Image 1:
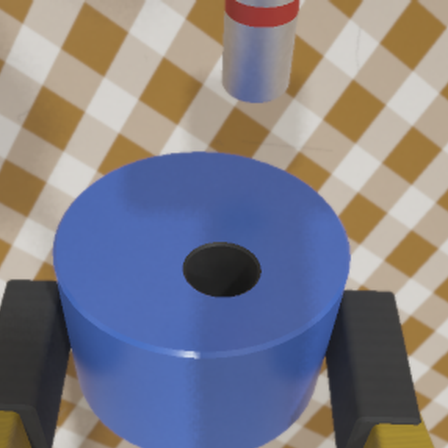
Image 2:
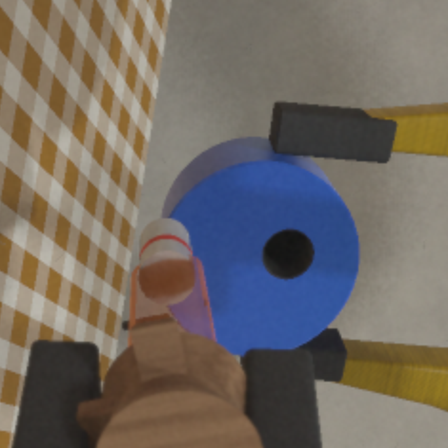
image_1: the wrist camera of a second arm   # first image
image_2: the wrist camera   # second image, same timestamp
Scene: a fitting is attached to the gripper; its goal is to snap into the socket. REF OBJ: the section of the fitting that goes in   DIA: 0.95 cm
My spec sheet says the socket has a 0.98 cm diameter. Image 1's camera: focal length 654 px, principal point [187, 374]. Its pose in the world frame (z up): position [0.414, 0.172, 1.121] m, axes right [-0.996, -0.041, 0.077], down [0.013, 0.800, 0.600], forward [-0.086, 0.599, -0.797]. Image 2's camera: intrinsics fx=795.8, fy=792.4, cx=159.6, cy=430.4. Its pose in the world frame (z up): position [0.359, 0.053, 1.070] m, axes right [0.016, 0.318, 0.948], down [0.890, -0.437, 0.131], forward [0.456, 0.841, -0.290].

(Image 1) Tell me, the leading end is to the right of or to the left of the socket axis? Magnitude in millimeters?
Right, 2 mm
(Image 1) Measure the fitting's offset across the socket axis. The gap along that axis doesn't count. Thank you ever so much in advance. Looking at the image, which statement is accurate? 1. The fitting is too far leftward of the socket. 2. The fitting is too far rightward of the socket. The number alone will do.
2
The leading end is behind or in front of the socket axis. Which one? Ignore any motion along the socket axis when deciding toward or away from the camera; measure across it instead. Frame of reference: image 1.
Behind
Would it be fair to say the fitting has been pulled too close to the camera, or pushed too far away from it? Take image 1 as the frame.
pushed
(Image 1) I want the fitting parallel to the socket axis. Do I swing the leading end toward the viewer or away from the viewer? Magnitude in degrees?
Toward, 3 degrees
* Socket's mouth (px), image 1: [221, 268]
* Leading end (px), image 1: [254, 84]
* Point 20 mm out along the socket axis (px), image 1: [231, 136]
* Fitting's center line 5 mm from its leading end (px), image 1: [257, 50]
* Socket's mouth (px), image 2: [287, 254]
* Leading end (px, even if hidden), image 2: [164, 242]
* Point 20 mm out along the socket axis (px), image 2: [300, 288]
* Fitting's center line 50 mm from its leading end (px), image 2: [172, 359]
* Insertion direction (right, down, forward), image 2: [0.03, -0.50, 0.87]
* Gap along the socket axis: 12 mm
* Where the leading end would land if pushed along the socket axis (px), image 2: [166, 224]
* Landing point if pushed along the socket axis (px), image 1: [247, 156]
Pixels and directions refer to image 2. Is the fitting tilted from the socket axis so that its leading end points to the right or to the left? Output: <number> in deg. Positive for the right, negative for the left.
-2
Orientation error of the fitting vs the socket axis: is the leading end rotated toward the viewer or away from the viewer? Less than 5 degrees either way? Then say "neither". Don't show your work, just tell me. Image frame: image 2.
neither
